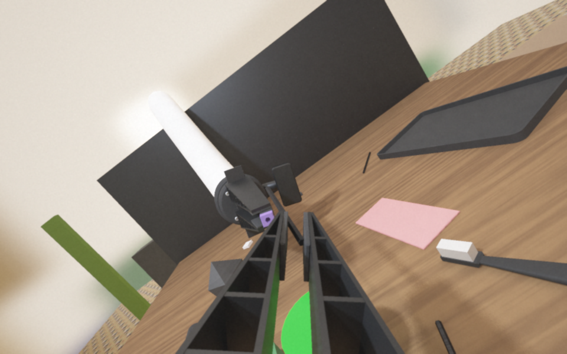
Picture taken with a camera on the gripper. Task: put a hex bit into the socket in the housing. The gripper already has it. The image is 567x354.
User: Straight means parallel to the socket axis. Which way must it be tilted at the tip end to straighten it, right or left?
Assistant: right
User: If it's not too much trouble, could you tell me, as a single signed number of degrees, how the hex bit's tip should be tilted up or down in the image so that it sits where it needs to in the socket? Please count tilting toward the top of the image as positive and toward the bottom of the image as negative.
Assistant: -8°
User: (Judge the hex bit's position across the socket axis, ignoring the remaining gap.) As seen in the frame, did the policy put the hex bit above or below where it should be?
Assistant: Above
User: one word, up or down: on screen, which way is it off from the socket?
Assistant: up
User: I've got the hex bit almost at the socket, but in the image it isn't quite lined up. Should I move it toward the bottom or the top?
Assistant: bottom
